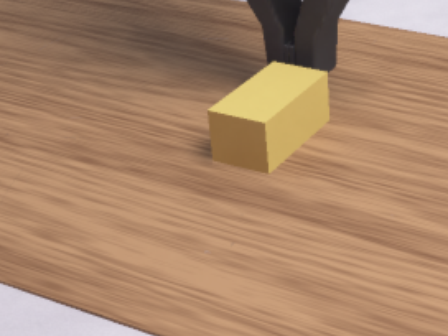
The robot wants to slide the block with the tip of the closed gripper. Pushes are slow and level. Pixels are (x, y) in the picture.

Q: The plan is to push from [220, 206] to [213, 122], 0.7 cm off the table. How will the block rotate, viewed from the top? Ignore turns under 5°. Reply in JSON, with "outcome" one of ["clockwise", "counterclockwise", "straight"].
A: {"outcome": "clockwise"}
